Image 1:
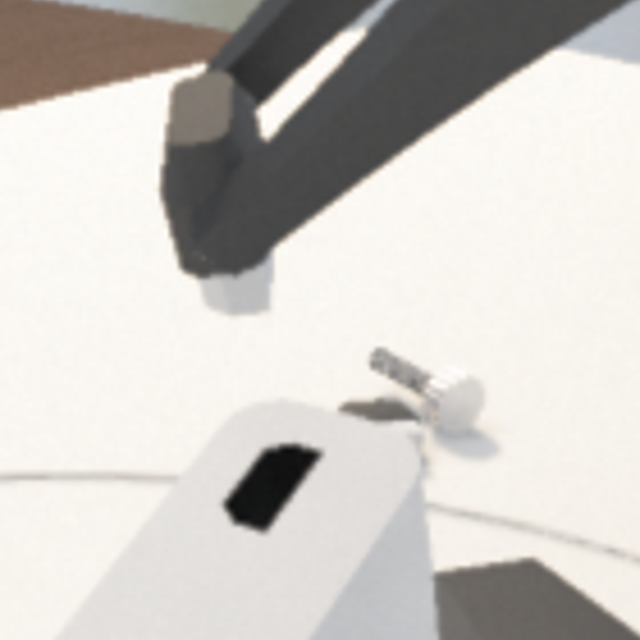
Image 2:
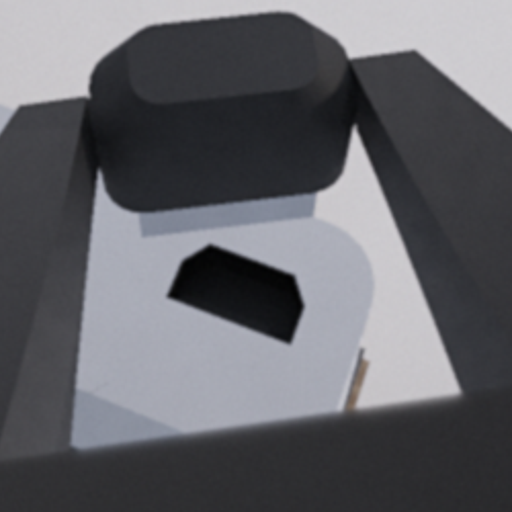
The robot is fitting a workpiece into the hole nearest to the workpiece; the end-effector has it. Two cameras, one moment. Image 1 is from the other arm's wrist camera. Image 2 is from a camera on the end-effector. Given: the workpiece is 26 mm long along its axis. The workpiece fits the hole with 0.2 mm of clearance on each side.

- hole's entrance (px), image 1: (269, 483)
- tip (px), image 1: (240, 275)
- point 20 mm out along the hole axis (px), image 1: (247, 383)
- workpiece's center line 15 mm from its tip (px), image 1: (217, 181)
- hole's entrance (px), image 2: (240, 289)
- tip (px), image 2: (222, 188)
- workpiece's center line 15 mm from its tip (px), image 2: (222, 119)
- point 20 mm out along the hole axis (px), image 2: (238, 235)
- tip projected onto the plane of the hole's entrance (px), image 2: (229, 309)
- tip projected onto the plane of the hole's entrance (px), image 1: (286, 490)
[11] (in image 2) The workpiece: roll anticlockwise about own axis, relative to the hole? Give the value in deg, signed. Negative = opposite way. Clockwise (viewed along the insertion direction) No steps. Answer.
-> 29
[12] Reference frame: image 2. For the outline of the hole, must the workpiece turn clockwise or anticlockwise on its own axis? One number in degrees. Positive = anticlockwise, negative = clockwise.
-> -29
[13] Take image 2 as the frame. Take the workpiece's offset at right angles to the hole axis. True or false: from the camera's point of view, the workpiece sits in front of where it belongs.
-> True
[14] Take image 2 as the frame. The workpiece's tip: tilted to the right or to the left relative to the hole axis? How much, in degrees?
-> left, 1°
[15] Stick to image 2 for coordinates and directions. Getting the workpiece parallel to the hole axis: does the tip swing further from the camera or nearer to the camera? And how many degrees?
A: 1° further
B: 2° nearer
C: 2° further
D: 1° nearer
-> C
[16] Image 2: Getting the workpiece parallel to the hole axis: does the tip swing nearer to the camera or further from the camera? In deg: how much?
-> further, 2°
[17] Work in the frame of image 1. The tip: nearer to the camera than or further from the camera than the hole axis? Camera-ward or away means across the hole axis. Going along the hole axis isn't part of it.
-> nearer
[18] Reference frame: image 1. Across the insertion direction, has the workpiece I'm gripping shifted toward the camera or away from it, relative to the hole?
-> It has shifted toward the camera.
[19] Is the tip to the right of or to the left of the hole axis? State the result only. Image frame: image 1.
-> right
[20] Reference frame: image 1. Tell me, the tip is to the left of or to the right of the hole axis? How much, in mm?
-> right, 2.2 mm
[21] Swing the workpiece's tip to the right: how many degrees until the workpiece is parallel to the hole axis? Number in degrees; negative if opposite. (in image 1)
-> -1
